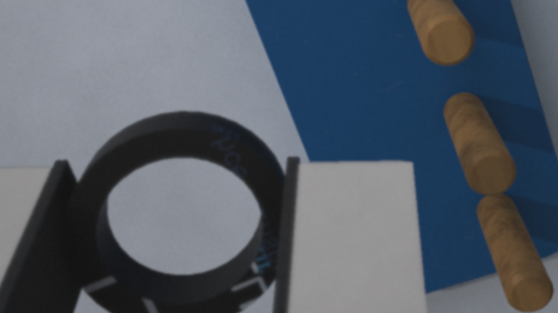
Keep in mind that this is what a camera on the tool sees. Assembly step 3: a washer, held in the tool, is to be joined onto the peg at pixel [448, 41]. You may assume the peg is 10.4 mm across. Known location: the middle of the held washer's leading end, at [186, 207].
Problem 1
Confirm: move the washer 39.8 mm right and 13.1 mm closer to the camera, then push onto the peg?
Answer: No. Tilt the washer's tail end 9.0° left, pivoting on its leading end. Then make that move, and slide it straight on.
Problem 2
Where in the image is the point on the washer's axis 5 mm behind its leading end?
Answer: [182, 227]
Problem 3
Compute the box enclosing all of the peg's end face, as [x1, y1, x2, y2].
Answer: [427, 20, 470, 62]
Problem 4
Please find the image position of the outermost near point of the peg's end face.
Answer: [450, 20]
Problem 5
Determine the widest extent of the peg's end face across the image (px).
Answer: 44
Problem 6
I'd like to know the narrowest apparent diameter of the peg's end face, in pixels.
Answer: 41
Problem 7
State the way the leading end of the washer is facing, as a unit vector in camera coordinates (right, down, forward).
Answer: [-0.17, -0.22, 0.96]
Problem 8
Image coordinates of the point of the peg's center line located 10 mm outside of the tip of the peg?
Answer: [456, 56]
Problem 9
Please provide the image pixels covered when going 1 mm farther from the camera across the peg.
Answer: 5.0
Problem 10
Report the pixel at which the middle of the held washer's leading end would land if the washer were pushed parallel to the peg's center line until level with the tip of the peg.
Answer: [241, 95]
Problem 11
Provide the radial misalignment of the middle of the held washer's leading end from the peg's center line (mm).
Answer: 41.9
